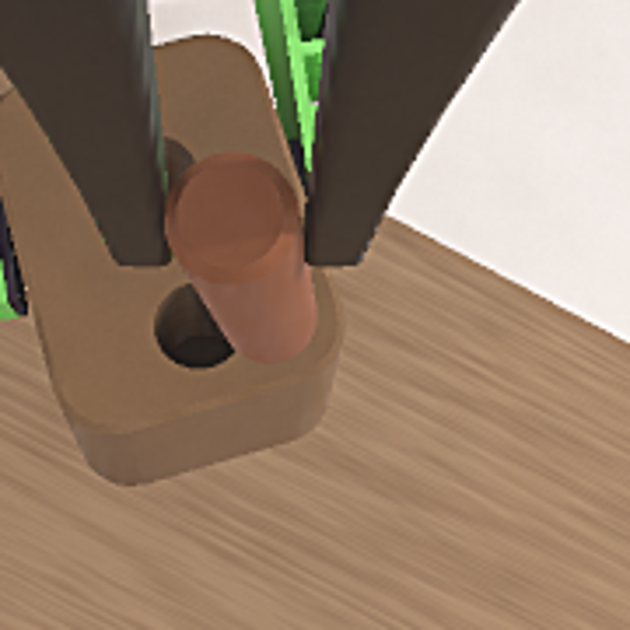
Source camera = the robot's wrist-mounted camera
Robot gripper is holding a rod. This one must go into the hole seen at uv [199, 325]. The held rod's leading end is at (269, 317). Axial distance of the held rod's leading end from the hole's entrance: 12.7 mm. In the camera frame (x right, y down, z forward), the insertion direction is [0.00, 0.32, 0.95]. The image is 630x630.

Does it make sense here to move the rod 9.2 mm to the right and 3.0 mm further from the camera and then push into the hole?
Not yet. That move goes the wrong way. Swing the rod's rear end 5 degrees to the right and 8 degrees further from the camera, pivoting on its tip. Shift the rod 9.2 mm to the left and 3.0 mm further from the camera. Then guide it straight in.
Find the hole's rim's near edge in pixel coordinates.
(199, 369)
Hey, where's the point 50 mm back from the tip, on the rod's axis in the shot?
(237, 232)
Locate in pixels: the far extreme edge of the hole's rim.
(199, 281)
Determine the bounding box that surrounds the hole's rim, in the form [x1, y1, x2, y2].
[154, 282, 244, 369]
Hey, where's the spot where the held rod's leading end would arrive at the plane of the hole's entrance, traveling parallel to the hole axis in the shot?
(267, 346)
